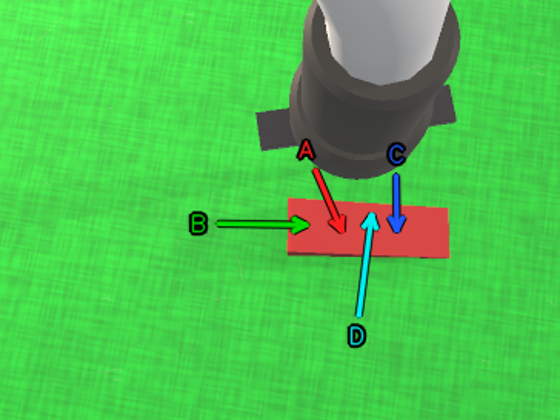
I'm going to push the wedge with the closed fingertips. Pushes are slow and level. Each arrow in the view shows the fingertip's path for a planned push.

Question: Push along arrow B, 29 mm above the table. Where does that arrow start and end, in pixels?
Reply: From (218, 223) to (305, 225)

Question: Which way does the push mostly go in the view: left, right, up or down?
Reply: right

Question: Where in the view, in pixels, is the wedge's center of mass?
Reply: (346, 229)

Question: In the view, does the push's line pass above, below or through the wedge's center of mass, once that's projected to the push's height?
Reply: Through it

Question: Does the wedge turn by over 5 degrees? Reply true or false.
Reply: false
